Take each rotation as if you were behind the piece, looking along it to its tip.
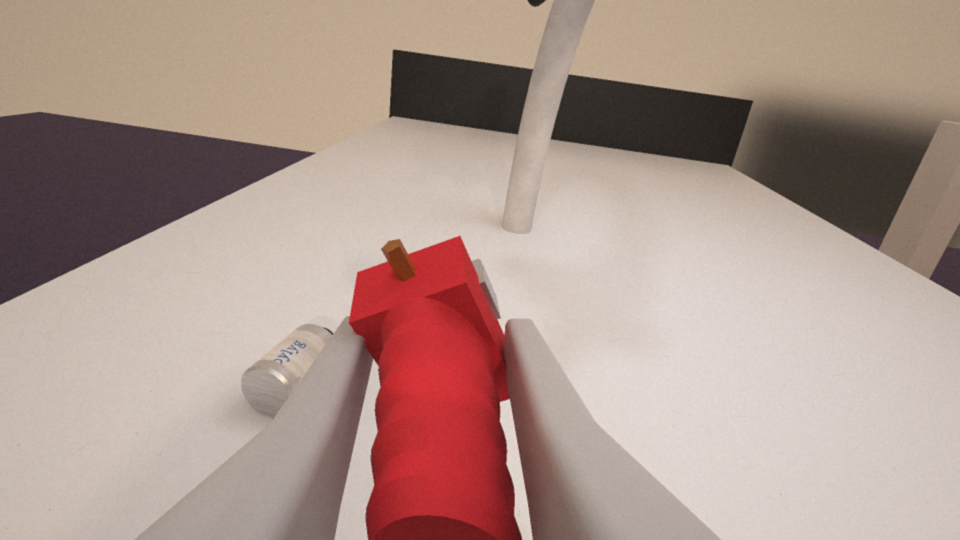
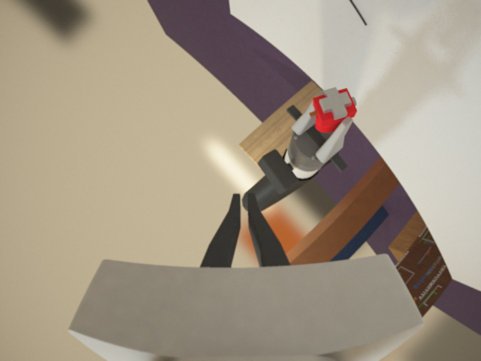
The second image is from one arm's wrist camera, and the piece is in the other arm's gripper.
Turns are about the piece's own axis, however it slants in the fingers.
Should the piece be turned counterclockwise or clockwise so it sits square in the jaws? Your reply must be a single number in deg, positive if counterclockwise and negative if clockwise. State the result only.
-23
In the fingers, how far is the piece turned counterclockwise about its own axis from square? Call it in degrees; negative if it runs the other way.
23
